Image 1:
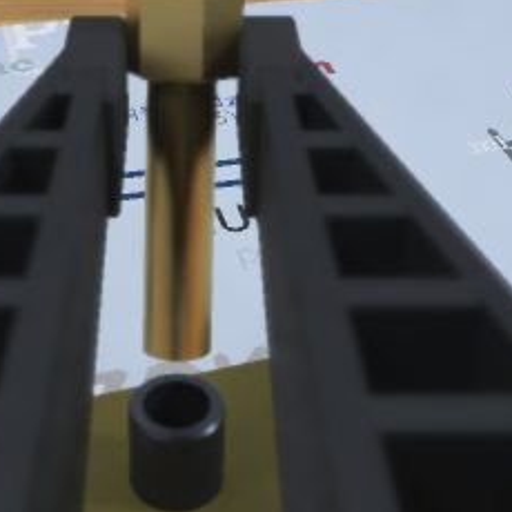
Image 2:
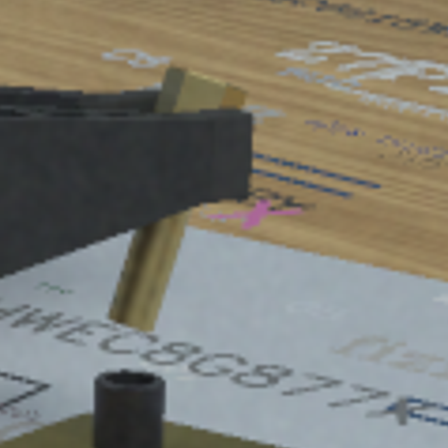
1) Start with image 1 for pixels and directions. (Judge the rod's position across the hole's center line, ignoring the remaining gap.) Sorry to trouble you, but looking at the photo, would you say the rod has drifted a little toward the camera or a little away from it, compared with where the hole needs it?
toward

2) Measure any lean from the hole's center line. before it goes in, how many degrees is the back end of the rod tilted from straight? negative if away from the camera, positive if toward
-19°

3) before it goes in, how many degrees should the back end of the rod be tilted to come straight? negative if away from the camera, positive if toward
+19°
